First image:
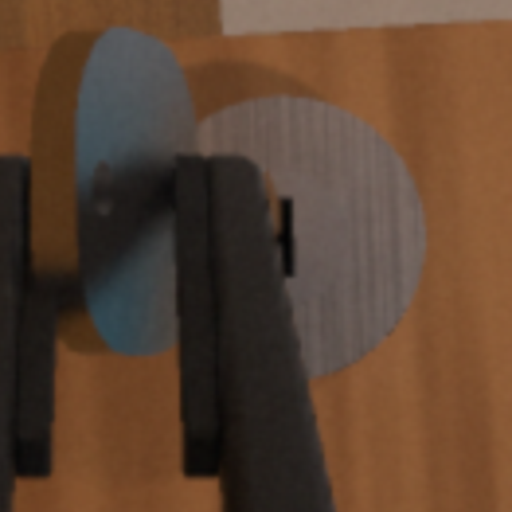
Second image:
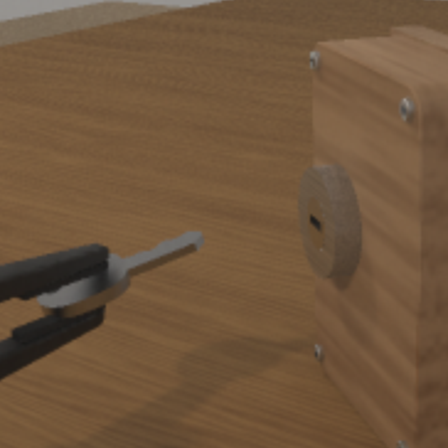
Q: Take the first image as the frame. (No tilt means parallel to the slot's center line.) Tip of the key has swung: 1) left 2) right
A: 2

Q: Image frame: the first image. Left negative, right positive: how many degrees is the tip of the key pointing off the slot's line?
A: 16°

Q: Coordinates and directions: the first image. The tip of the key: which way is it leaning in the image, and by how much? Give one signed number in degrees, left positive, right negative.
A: -16°
